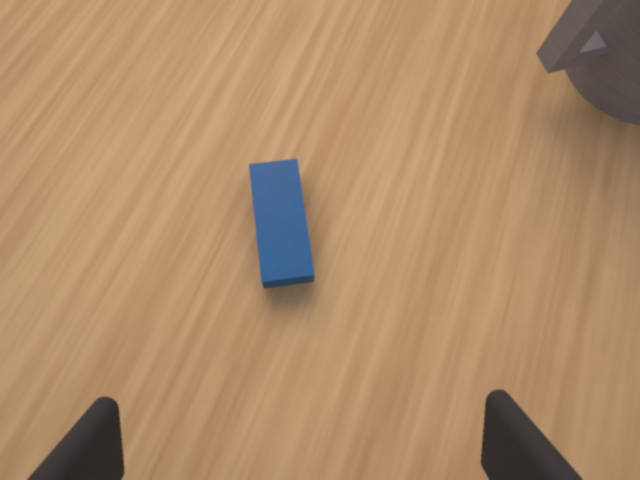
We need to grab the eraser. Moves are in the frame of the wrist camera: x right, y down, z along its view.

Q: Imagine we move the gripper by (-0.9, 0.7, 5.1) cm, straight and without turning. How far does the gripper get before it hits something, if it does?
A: All the way

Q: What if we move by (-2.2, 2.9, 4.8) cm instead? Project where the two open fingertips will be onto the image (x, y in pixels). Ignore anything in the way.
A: (124, 458) and (364, 452)

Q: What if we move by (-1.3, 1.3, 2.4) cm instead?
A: (116, 444) and (405, 438)

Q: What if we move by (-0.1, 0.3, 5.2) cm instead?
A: (188, 378) and (421, 374)

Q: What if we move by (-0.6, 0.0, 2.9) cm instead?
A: (146, 392) and (423, 387)
